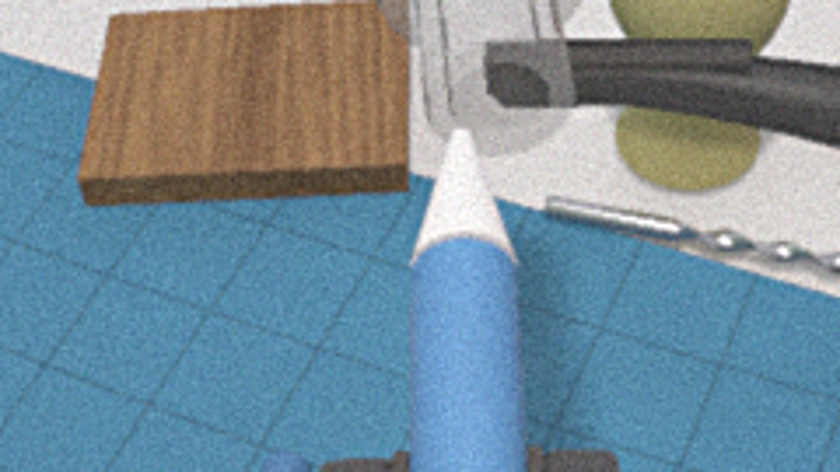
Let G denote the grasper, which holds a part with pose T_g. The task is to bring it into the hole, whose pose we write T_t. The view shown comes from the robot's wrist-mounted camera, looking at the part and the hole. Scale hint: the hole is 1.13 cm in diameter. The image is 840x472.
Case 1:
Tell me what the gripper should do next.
Tilt the part's back end 3.8° right, pivoting on its leading end. Move the part 5 mm right. Then slide it straight in.
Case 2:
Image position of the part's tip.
(461, 135)
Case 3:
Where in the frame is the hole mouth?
(500, 101)
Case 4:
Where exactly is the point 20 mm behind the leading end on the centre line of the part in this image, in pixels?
(464, 274)
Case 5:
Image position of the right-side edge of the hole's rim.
(550, 94)
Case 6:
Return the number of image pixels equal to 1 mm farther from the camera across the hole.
6.8
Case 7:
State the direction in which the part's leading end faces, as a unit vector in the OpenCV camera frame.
[-0.05, -0.71, 0.70]
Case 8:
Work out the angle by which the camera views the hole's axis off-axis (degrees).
41.7
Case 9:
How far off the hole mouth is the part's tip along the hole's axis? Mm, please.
5 mm
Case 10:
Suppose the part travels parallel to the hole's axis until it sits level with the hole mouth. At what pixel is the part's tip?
(457, 106)
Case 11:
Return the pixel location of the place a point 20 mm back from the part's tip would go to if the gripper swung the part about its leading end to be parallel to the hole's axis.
(477, 271)
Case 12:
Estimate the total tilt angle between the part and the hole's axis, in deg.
3.9
